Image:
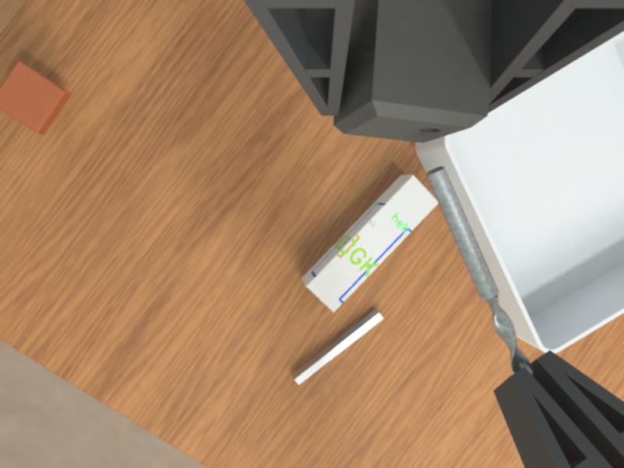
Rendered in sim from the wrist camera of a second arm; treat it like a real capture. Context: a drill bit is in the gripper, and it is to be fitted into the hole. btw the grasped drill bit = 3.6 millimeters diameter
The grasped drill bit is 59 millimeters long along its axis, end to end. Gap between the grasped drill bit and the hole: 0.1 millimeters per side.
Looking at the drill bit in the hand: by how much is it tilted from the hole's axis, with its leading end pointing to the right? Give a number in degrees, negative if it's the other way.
-26.7
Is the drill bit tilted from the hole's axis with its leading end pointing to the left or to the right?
left
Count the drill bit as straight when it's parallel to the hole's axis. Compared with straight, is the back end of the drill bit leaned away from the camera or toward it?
Away from the camera
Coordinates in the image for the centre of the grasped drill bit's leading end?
(434, 169)
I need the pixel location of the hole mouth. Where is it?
(429, 130)
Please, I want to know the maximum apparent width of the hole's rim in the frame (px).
21 px
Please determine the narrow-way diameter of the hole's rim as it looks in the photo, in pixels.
4 px
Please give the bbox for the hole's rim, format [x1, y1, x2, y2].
[419, 128, 440, 132]
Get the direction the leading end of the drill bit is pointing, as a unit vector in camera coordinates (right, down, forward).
[-0.43, -0.89, -0.14]
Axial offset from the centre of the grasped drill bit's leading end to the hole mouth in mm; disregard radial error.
7.5 mm
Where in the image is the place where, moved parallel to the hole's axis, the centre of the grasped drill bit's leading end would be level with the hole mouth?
(437, 128)
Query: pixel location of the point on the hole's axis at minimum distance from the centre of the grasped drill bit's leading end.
(426, 170)
